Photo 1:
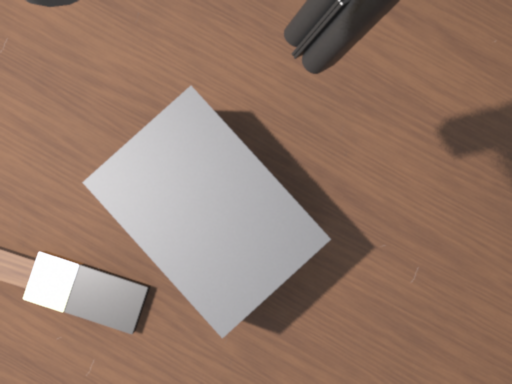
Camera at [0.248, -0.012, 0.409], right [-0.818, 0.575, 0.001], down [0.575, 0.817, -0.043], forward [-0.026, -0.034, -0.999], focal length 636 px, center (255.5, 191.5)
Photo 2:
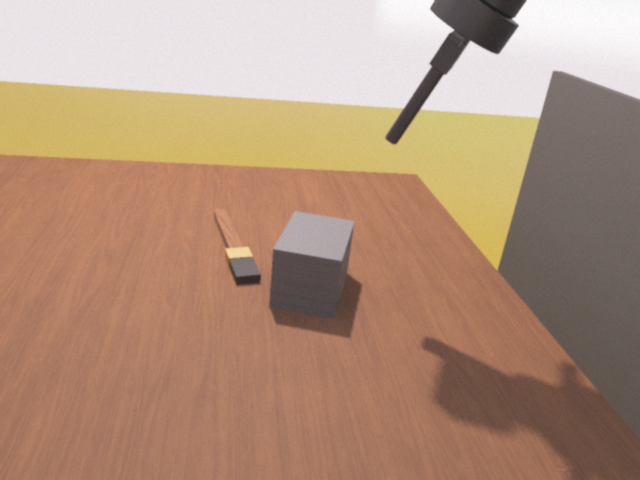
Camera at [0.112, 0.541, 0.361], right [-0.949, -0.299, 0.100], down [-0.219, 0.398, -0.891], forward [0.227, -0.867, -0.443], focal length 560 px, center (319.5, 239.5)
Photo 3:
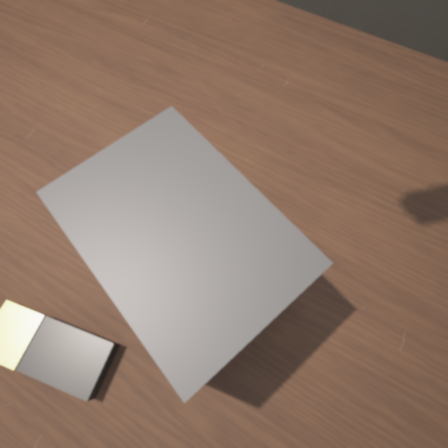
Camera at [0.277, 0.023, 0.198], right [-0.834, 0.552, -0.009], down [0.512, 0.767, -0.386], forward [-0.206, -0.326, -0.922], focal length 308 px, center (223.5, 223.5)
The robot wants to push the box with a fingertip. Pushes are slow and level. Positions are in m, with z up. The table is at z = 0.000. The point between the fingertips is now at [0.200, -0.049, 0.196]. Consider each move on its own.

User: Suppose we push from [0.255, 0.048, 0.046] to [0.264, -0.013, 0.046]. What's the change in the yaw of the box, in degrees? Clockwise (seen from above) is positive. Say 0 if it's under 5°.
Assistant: 0

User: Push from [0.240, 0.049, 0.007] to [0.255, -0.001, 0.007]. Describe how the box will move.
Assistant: It slides along with almost no turn.
